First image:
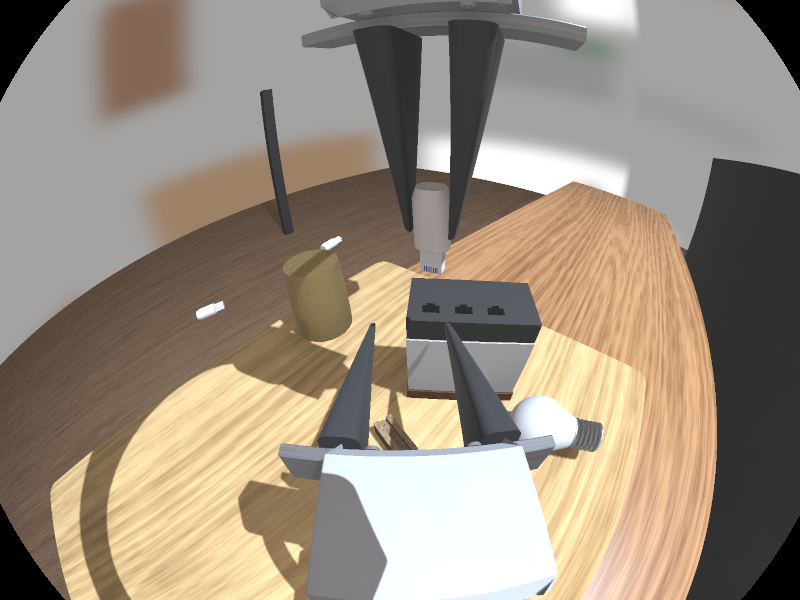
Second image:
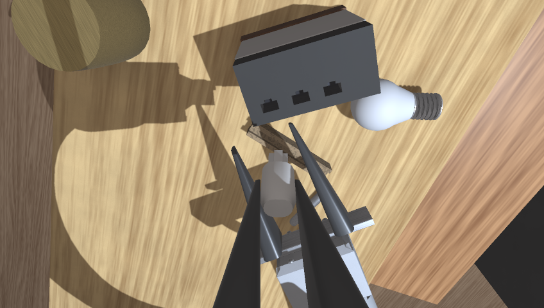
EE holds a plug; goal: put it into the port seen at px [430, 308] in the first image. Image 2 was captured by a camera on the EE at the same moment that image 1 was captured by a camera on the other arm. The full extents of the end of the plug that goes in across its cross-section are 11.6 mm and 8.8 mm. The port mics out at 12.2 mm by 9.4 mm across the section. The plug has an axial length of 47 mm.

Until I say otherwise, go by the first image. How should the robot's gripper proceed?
Turn the plug 17 deg anticlockwise, as seen from its rear end. Move the plug 16.8 mm away from the viewer. Then push it straight in.
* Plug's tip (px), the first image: [432, 269]
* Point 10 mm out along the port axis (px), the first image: [431, 297]
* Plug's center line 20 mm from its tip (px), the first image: [432, 237]
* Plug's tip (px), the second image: [278, 157]
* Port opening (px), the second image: [269, 106]
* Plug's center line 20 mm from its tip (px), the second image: [278, 176]
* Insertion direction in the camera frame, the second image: [0.00, -0.50, 0.86]
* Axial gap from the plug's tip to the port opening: 44.7 mm
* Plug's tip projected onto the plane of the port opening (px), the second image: [276, 127]
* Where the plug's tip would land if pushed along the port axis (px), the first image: [430, 326]

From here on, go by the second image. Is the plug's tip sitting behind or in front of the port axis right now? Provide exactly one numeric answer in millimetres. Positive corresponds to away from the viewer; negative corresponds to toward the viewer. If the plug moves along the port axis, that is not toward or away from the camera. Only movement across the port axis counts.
+16.1

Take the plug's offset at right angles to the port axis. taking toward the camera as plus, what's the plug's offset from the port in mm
-16.1 mm
